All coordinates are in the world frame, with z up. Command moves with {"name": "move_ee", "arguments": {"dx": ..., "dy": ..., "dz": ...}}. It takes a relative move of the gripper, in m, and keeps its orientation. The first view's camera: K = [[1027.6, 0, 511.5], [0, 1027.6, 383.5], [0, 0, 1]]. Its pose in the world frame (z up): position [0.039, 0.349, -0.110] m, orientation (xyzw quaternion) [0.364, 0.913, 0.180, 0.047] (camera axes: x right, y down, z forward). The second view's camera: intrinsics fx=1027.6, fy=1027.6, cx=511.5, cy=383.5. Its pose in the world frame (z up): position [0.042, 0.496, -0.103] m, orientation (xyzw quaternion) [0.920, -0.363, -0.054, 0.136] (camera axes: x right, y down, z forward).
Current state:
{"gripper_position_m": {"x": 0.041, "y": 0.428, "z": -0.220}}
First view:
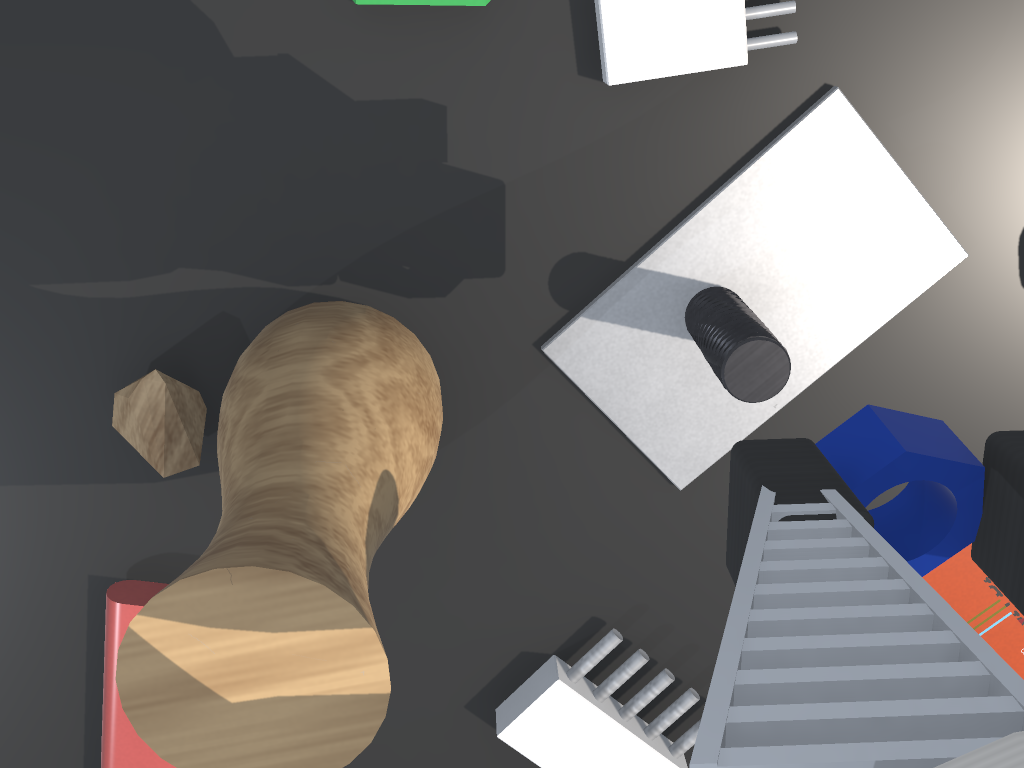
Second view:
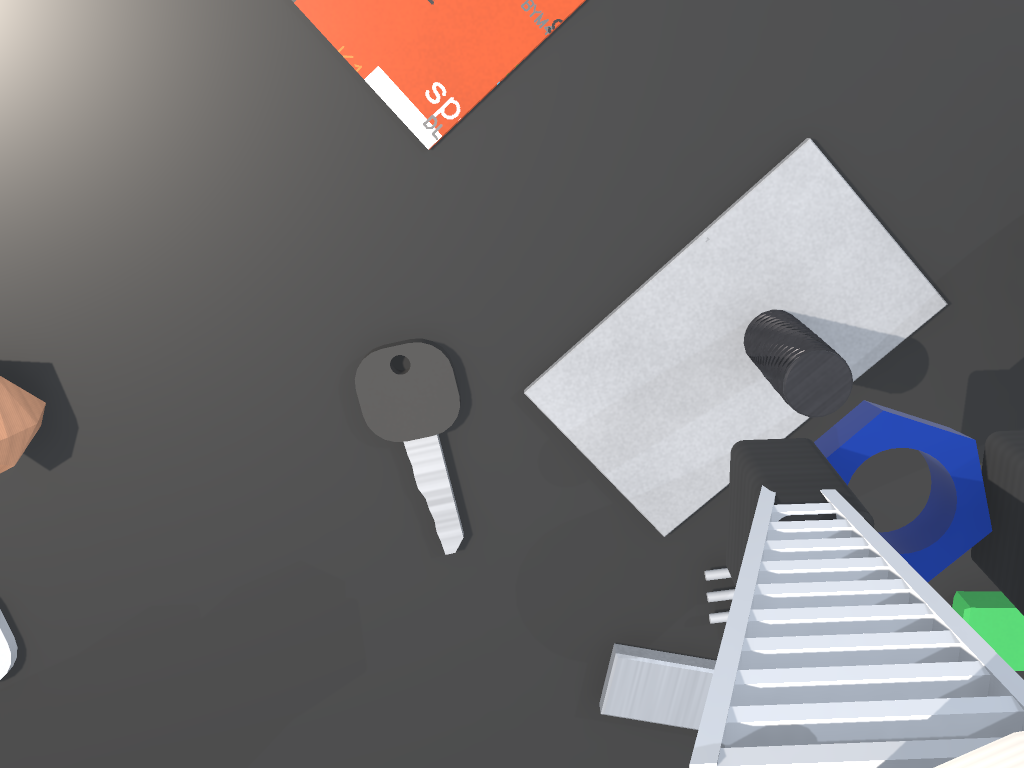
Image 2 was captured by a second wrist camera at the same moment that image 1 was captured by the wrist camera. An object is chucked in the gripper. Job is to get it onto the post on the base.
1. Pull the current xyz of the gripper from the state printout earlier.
{"x": 0.041, "y": 0.428, "z": -0.220}
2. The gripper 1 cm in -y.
{"name": "move_ee", "arguments": {"dx": 0.000, "dy": -0.010, "dz": 0.000}}
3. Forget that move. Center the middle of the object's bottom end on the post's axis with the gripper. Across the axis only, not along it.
{"name": "move_ee", "arguments": {"dx": 0.003, "dy": -0.002, "dz": 0.000}}
